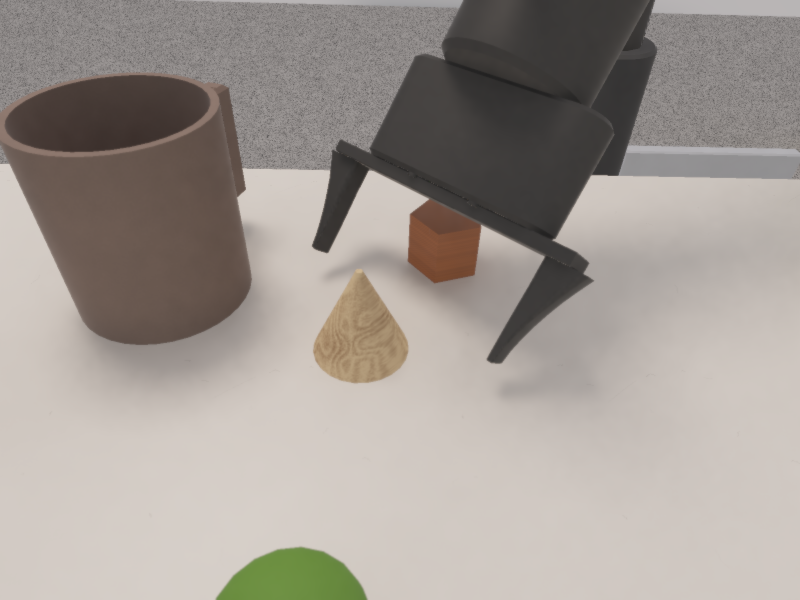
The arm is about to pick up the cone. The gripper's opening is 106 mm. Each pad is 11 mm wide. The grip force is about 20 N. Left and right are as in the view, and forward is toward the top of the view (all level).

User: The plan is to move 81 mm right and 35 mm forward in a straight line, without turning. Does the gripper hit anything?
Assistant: Yes
